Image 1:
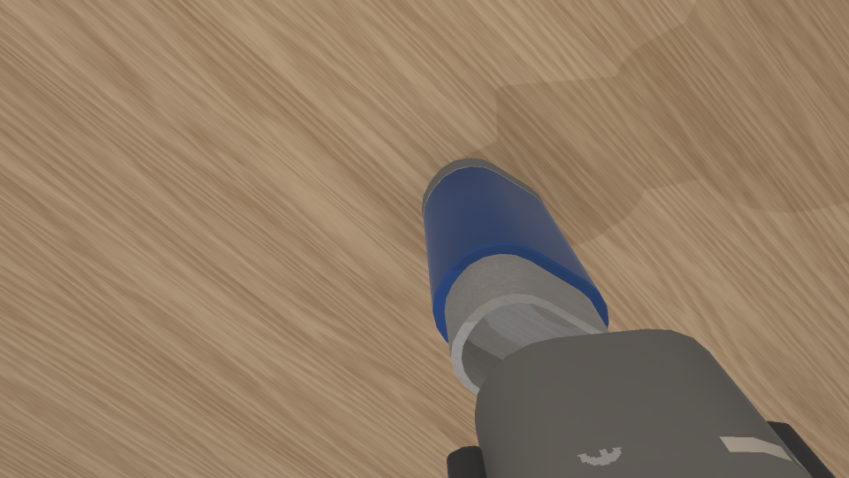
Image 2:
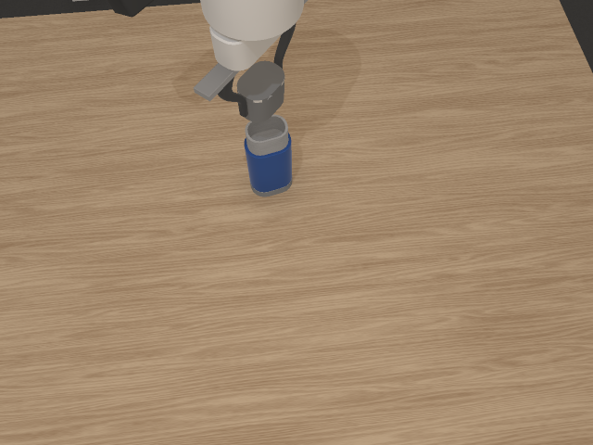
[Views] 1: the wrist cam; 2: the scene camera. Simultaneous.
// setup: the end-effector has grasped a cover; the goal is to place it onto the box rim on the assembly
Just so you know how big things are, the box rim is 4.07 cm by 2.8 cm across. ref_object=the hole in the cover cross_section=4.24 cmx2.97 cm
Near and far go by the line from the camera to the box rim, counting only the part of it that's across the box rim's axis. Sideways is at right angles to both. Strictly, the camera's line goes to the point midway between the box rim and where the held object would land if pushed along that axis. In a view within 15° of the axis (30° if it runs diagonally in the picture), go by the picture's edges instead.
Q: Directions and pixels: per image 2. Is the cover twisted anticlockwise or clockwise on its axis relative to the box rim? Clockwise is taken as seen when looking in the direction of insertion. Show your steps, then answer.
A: Across its leading end, its midline runs from (247, 94) to (275, 111)
Matched to the box rim, that would run from (256, 89) to (266, 116)
So it's rolled about 37° anticlockwise
So: anticlockwise

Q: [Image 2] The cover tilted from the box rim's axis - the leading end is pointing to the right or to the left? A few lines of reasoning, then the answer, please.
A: Leading end at (261, 103)
30 mm back along its center line: (261, 80)
If it were straight, that would be at (259, 80)
The difference has a component of 1.6 px to the right
At about 1.17 px/mm, that's 1.6 / 1.17 = 1.4 mm
Its back end leans asin(1.4 / 30) = 3° that way, so its leading end points to the left
So: left

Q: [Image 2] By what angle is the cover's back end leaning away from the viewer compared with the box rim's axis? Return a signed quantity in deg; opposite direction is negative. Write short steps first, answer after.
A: If it were straight, the cover would be seen about 39° from end-on
It's seen about 39° from end-on
Its back end leans 39 - 39 = 0°
So: 0

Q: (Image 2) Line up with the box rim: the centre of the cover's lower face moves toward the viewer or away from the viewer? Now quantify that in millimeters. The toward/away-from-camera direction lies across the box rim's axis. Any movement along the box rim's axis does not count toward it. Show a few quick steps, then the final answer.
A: Image 2: leading end at (261, 103), box rim at (266, 128)
Image 1: leading end at (596, 407), box rim at (538, 364)
Let g be the gap along the axis, d the offset away from image 2's camera, and s the offset to the right in image 2
s ≈ -2.3 mm
In image 2 it looks 23.0 mm out along the axis: 0.59 g + 0.81 d = 23.0
In image 1 it looks 10.4 mm out along the axis: 0.57 g - 0.34 d + 0.74 s = 10.4
Solving: g = 26.6 mm, d = 9.0 mm
So: toward, 9.0 mm
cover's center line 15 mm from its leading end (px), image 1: (625, 467)
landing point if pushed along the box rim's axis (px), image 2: (263, 120)
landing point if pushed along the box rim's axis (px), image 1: (562, 332)
